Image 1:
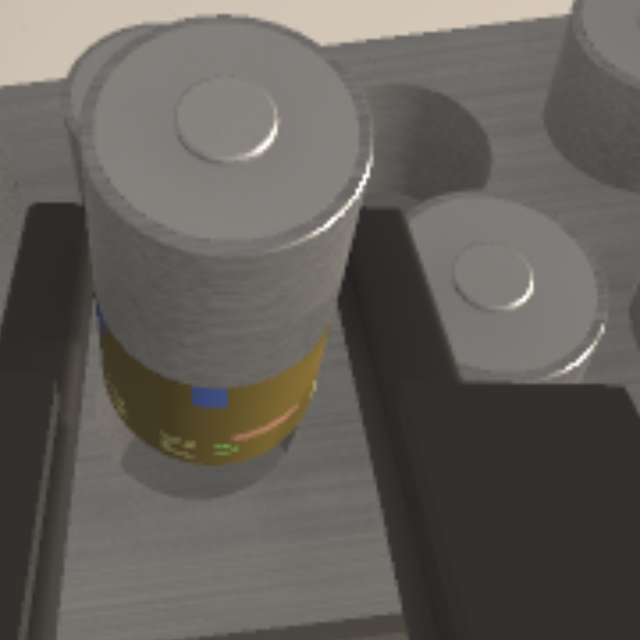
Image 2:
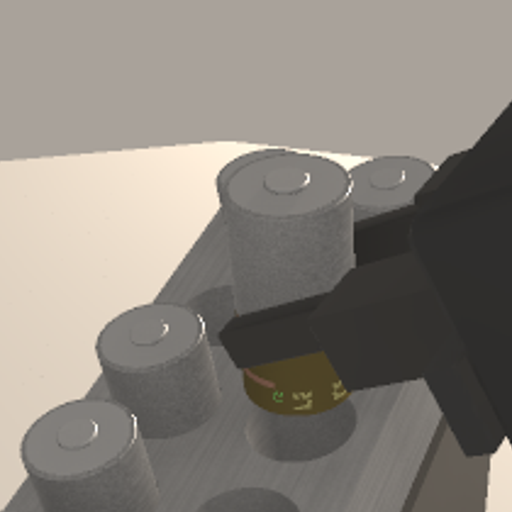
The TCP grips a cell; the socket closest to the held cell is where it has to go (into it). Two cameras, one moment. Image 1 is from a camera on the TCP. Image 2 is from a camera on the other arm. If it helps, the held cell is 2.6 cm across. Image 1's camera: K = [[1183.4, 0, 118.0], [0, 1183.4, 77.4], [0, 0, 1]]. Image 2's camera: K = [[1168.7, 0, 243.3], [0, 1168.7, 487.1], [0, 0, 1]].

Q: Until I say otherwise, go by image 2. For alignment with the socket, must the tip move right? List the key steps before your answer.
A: Tip at (300, 380), socket at (300, 422)
Gap along the axis ≈ 11.8 mm
Pushed straight in, it lands at (307, 418)
Its miss has a component of 7.2 px right
Scale that way ≈ 4.26 px/mm
Offset = 7.2 / 4.26 = 1.7 mm
Answer: No
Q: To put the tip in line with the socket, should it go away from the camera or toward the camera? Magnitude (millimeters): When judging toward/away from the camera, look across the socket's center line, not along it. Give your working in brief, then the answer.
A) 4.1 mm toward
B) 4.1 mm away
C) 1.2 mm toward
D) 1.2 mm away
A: Image 2: tip at (300, 380), socket at (300, 422)
Image 1: tip at (208, 360), socket at (196, 398)
Let g be the gap along the axis, d the offset away from image 2's camera, and s the offset to the right in image 2
s ≈ 1.7 mm
In image 2 it looks 9.6 mm out along the axis: 0.75 g + 0.67 d = 9.6
In image 1 it looks 1.9 mm across the axis (right is positive): 0.86 d + 0.52 s = 1.9
Solving: g = 11.7 mm, d = 1.2 mm
Answer: C
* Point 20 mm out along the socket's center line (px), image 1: (189, 321)
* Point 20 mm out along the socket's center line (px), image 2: (288, 357)
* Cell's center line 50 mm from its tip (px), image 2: (286, 184)
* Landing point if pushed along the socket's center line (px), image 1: (211, 403)
